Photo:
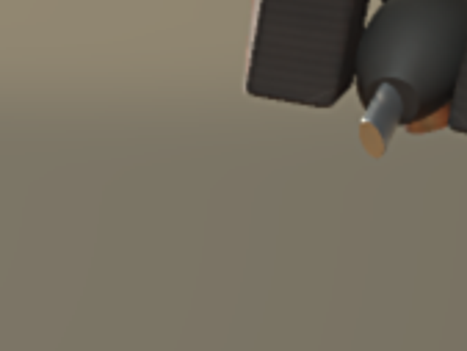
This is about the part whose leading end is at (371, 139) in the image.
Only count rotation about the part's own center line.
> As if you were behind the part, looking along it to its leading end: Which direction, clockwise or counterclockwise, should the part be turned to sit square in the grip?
Counterclockwise
